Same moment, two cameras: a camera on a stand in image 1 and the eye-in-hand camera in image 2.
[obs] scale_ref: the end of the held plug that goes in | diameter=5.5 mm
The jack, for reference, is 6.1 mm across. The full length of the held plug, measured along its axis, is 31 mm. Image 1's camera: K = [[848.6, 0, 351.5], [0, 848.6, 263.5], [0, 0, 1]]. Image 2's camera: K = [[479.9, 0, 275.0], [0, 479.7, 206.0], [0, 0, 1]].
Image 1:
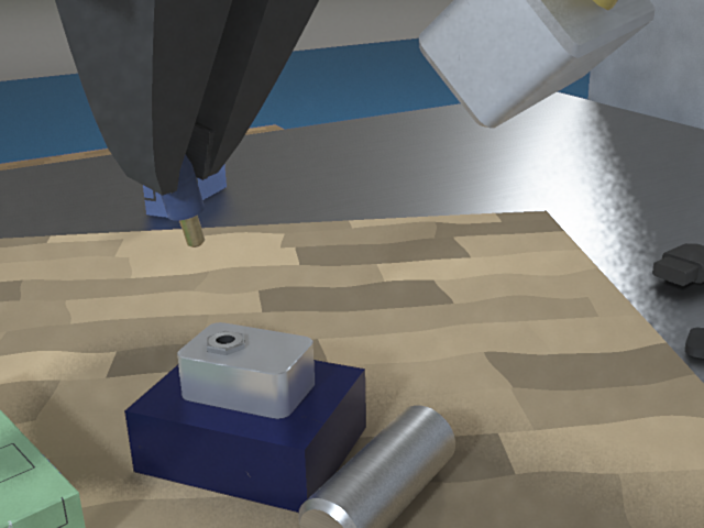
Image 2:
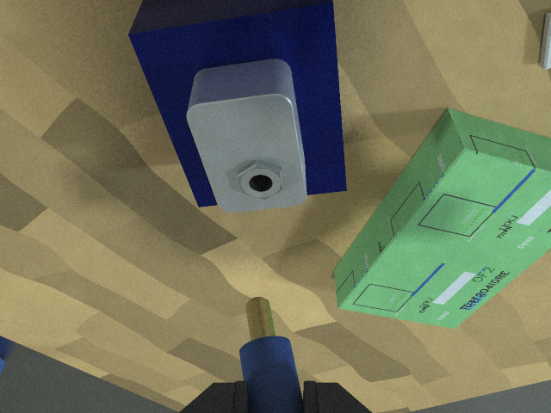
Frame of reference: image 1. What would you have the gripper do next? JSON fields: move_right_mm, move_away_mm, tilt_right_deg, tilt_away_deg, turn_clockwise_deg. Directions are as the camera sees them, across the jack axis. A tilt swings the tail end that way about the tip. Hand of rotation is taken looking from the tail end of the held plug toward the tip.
{"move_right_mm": 5.7, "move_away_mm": -5.7, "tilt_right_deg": 11, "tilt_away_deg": 5, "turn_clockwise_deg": 0}
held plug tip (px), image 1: [196, 244]
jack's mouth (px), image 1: [225, 339]
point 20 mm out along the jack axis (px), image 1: [219, 279]
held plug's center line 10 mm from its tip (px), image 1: [187, 214]
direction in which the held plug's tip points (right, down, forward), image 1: [0.19, 0.85, 0.49]
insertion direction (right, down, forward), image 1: [0.02, 0.92, 0.39]
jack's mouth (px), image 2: [260, 183]
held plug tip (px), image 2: [256, 301]
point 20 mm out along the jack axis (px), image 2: [259, 244]
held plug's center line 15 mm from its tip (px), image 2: [268, 365]
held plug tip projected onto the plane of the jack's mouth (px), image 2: [259, 204]
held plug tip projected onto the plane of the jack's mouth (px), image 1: [205, 333]
